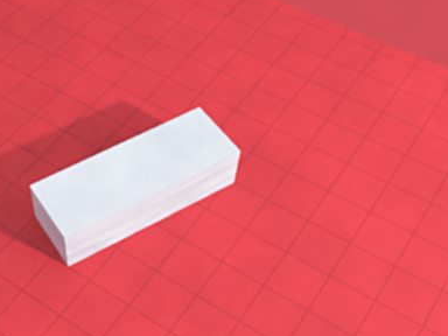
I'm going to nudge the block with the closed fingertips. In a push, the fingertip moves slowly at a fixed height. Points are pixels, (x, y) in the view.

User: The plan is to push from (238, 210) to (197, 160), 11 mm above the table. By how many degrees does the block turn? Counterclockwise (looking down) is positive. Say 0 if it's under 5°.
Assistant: 22
